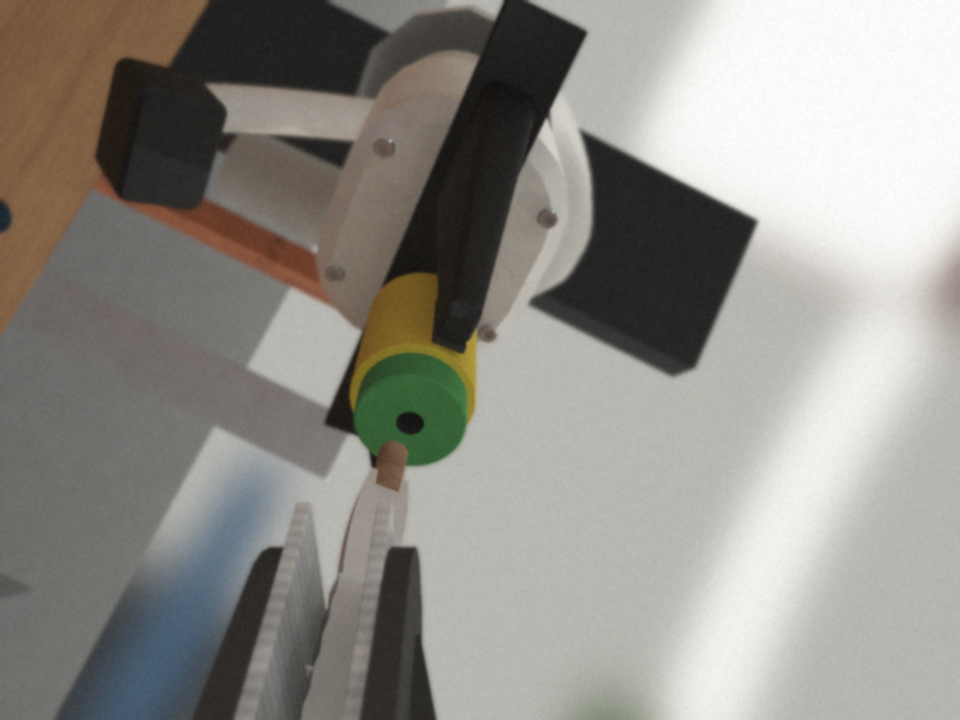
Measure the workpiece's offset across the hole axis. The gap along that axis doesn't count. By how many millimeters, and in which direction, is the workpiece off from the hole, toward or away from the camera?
7 mm toward the camera
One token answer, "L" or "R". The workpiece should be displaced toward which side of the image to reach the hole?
R
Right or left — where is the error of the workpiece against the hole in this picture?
Left
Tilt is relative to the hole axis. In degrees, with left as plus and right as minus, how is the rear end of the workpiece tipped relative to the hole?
+3°
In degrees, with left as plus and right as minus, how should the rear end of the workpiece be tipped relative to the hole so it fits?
-3°
